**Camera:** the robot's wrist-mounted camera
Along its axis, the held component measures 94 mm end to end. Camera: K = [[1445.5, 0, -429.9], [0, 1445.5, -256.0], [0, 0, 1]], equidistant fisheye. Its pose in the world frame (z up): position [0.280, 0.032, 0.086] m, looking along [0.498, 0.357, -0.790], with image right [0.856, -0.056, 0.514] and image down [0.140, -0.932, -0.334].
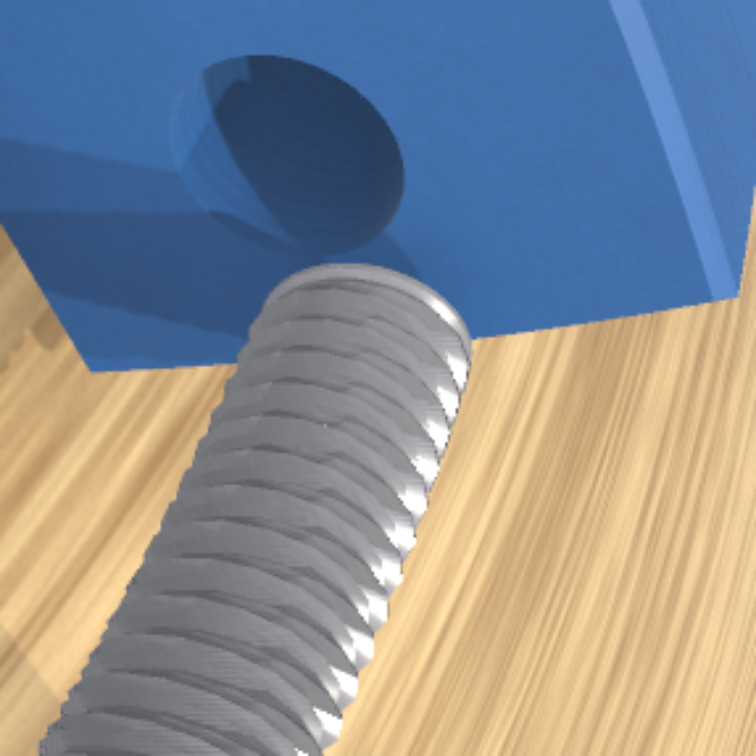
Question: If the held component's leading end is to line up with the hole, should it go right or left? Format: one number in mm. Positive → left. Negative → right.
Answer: 10.8

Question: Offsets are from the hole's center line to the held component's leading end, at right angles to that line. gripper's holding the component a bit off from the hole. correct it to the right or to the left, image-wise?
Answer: to the left

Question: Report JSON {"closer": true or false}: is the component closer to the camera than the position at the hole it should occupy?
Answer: {"closer": false}

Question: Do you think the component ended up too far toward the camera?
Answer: No

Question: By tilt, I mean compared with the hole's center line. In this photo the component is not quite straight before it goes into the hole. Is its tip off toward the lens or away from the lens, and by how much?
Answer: Toward the lens, 1.6°

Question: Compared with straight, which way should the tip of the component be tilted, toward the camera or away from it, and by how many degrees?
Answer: Away from the camera, 1.6°

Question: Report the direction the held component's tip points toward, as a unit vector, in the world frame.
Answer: [0.77, 0.63, -0.03]

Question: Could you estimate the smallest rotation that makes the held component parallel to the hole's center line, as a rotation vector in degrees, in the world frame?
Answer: [1, -2, -4]

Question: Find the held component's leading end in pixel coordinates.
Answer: [366, 336]

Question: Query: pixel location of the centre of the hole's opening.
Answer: [283, 160]

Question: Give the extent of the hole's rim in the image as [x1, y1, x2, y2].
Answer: [169, 55, 404, 256]

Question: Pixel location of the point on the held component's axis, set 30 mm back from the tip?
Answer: [202, 719]

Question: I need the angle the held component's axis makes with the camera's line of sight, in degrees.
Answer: 51.2°

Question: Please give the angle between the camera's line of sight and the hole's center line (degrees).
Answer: 44.5°

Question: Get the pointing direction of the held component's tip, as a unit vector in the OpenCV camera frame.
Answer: [0.61, -0.47, 0.64]

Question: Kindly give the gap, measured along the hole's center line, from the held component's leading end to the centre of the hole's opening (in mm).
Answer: 4.1 mm

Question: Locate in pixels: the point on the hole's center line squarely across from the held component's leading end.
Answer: [262, 199]

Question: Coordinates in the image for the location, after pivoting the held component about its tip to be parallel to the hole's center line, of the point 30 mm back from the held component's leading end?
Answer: [173, 698]

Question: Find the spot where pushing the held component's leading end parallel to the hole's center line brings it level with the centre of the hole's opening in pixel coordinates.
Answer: [385, 295]
